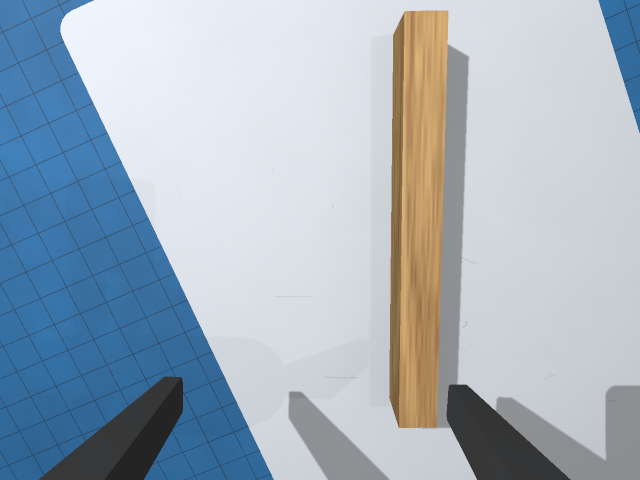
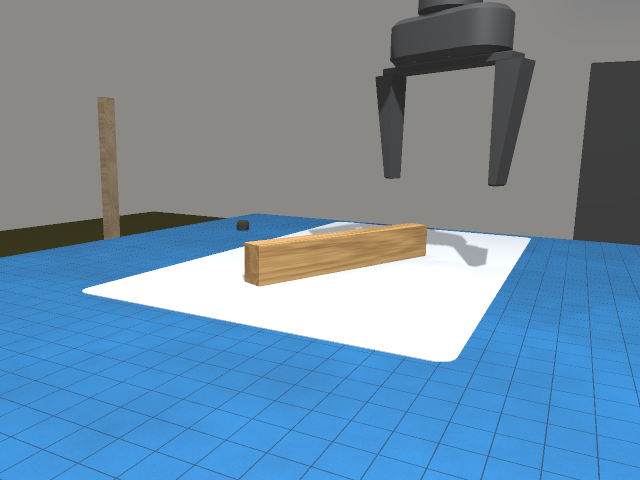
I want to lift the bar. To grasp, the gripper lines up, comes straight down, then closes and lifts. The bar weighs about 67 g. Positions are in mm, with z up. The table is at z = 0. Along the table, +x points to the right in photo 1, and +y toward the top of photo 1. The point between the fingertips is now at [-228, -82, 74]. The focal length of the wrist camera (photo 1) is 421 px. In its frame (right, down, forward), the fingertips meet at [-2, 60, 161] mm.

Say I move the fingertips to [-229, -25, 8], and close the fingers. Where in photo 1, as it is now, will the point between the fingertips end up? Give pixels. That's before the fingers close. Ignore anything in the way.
[315, 227]

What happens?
A finger hits the bar on the way in.

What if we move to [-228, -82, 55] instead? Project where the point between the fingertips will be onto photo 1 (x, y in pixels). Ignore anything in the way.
[315, 374]

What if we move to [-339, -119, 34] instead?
[89, 425]

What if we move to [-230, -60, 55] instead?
[310, 322]

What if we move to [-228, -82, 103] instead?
[313, 443]

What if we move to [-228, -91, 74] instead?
[315, 418]

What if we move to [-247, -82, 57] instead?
[270, 375]

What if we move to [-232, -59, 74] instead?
[305, 339]
